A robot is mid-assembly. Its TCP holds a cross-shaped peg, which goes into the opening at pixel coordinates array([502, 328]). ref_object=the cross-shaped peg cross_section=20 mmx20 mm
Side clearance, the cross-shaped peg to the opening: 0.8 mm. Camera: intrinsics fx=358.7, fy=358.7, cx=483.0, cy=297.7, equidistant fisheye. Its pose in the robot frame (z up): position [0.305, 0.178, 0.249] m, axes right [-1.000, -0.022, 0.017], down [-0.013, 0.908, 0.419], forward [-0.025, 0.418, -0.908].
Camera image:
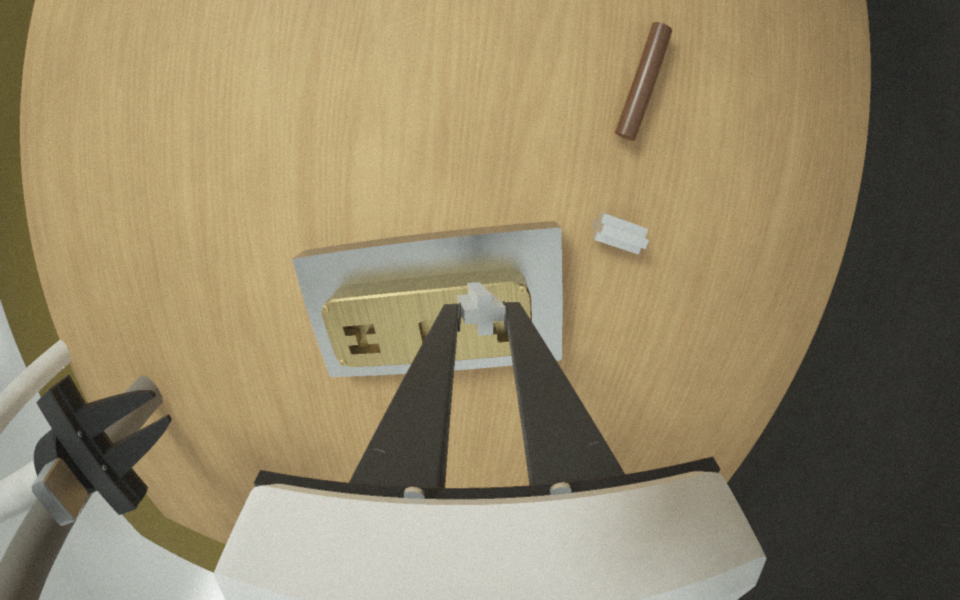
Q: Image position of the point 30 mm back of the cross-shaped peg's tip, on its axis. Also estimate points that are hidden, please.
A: (482, 311)
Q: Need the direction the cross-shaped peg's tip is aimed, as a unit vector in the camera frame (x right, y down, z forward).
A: [-0.16, -0.20, 0.97]
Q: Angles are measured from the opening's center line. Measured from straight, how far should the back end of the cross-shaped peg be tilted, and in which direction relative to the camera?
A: 12°, away from the camera
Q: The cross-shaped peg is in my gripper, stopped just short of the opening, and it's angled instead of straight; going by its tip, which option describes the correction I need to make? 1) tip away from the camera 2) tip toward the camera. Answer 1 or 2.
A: 2
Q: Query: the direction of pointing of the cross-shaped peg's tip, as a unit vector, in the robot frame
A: [0.14, 0.23, -0.96]
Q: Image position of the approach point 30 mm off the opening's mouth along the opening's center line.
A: (506, 353)
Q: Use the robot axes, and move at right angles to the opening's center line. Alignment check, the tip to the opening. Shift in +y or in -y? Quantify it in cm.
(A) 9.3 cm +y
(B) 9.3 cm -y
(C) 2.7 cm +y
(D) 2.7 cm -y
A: C
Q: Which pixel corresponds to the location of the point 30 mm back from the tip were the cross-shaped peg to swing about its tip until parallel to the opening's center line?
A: (474, 324)
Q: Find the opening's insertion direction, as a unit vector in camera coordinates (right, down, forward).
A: [-0.02, -0.42, 0.91]
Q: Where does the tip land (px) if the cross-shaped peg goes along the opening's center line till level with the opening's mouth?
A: (474, 289)
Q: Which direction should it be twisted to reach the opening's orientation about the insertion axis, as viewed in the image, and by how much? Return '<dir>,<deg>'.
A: counterclockwise,4
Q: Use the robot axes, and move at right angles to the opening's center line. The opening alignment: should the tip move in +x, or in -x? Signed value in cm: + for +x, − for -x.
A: -1.9
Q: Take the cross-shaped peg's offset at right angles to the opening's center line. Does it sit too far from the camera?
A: No.
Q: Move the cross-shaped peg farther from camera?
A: Yes
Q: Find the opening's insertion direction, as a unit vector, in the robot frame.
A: [0.00, 0.00, -1.00]
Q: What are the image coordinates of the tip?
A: (474, 299)
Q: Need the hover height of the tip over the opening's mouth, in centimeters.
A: 1.5 cm
